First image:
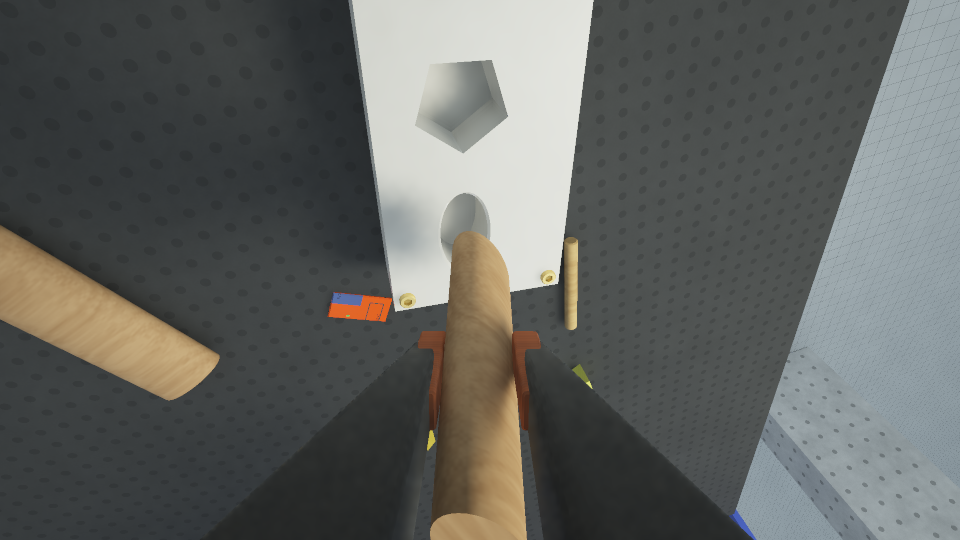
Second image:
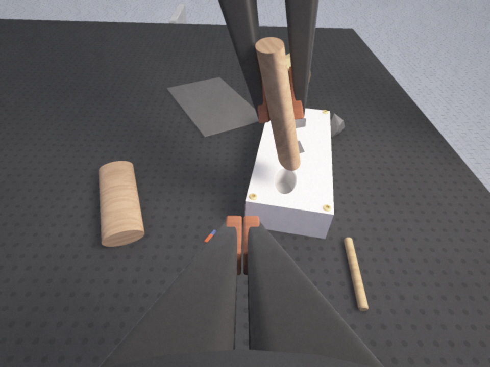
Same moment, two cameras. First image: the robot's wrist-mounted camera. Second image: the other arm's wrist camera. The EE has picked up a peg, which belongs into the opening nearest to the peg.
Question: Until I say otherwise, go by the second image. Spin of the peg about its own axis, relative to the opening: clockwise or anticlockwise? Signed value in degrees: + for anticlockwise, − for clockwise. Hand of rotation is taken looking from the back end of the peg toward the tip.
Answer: 20

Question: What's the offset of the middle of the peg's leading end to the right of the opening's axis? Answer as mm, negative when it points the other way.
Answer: 0.3

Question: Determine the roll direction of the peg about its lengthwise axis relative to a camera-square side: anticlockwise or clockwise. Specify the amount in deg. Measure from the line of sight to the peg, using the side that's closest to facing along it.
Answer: 10 degrees anticlockwise

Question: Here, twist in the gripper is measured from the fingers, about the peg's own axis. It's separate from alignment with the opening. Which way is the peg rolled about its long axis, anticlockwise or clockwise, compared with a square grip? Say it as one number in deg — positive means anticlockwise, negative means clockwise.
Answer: 20

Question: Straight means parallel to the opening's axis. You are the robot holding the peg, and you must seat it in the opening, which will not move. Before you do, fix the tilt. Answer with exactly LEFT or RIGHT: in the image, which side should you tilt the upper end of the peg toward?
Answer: RIGHT
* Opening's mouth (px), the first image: (464, 234)
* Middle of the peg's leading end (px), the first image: (481, 269)
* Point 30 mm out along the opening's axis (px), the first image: (485, 281)
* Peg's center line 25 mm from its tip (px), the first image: (481, 318)
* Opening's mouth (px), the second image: (285, 179)
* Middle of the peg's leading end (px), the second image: (289, 158)
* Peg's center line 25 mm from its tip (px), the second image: (284, 134)
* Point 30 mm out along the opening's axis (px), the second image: (289, 153)
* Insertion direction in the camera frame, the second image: [-0.03, 0.72, 0.69]
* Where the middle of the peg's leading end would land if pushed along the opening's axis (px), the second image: (285, 179)
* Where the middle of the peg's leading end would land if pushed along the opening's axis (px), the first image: (465, 233)

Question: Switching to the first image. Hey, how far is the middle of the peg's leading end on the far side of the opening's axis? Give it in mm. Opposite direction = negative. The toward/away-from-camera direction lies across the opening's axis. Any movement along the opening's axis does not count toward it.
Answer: -0.5
